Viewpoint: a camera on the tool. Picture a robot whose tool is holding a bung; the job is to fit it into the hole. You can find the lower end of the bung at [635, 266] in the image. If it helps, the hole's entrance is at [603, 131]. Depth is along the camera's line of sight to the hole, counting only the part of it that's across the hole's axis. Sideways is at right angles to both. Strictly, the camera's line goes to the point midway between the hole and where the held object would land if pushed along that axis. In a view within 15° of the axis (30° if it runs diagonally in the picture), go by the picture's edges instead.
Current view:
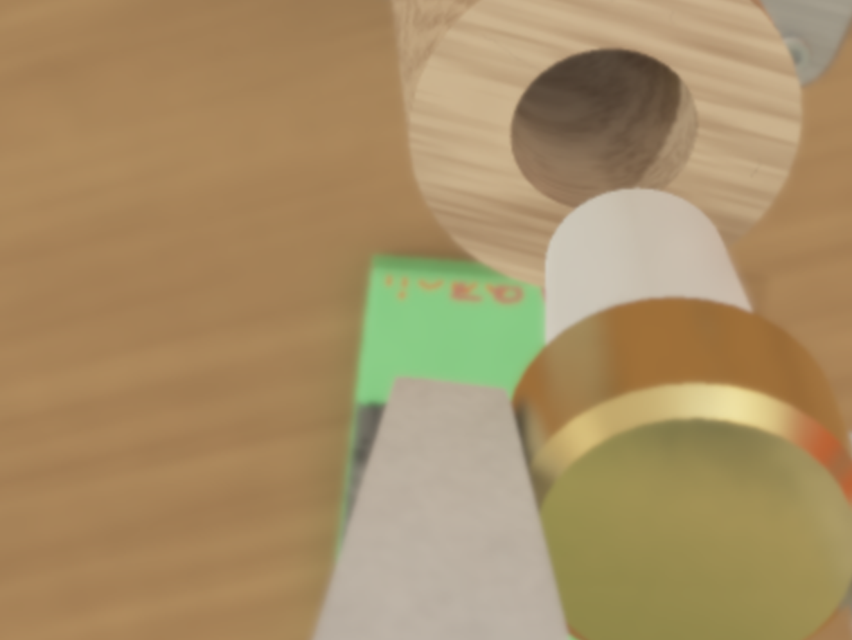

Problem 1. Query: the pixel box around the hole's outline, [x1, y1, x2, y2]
[510, 48, 698, 210]
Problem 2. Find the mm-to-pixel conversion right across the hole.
15.6
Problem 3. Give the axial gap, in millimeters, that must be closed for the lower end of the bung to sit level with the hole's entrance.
15 mm
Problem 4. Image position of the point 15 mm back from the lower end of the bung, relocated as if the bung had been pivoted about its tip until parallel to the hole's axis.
[688, 435]
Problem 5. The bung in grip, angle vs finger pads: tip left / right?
Right
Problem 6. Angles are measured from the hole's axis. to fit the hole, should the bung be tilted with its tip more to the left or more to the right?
left
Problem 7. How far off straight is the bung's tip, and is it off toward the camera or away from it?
4°, away from the camera
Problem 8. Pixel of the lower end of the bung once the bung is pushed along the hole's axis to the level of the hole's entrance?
[593, 134]
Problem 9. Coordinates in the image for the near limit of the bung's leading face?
[611, 192]
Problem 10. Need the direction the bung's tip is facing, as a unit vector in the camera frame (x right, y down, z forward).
[0.12, -0.37, 0.92]
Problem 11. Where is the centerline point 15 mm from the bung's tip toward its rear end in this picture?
[667, 422]
